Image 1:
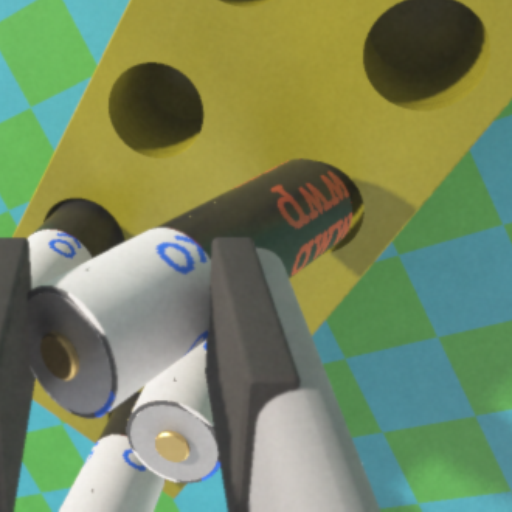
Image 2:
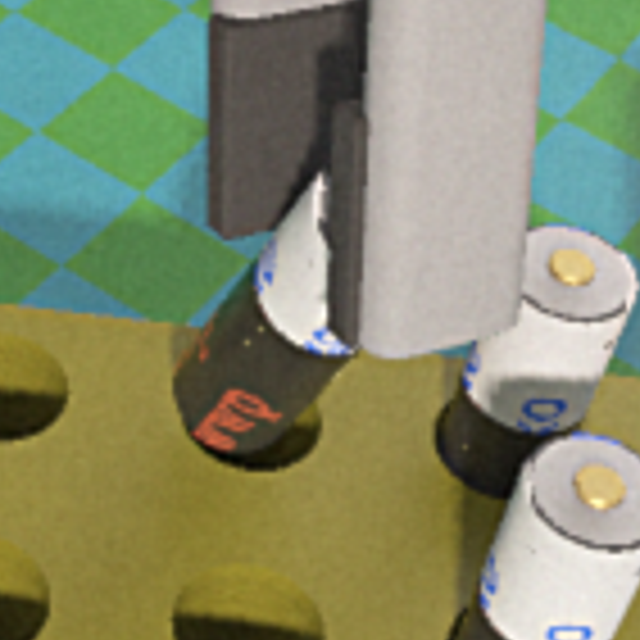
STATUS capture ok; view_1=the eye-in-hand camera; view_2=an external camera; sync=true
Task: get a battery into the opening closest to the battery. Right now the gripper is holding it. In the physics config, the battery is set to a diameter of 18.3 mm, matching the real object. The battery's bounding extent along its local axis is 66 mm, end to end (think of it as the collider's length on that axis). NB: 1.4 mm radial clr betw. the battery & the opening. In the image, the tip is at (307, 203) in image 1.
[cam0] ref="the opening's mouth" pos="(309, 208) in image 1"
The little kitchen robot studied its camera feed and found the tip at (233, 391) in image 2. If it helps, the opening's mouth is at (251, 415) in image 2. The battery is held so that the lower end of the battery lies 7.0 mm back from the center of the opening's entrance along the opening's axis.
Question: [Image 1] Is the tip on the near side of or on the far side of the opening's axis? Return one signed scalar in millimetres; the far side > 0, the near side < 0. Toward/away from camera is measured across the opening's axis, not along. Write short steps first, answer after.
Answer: Image 1: tip at (307, 203), opening at (309, 208)
Image 2: tip at (233, 391), opening at (251, 415)
Let g be the gap along the axis, d the offset away from image 1's camera, and s the offset to the right in image 1
s ≈ -0.6 mm
In image 1 it looks -0.7 mm out along the axis: 0.42 g + 0.91 d = -0.7
In image 2 it looks 2.7 mm out along the axis: 0.65 g + 0.36 d + 0.66 s = 2.7
Solving: g = 7.0 mm, d = -4.0 mm
=> -4.0
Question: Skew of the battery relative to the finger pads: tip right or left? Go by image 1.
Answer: Right
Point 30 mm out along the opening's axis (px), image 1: (289, 282)
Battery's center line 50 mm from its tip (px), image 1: (139, 307)
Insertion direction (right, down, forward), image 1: [0.34, -0.34, 0.88]
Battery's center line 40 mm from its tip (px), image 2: (321, 290)
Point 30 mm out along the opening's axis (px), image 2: (285, 275)
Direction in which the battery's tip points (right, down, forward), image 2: [-0.21, 0.38, 0.90]
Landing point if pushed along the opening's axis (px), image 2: (225, 422)
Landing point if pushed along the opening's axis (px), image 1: (311, 189)
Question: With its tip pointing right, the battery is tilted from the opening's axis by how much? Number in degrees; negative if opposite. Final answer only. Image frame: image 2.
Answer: -12
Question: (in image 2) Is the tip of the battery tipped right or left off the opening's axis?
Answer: Left
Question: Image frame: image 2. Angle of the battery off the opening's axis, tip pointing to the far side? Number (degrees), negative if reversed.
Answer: 19
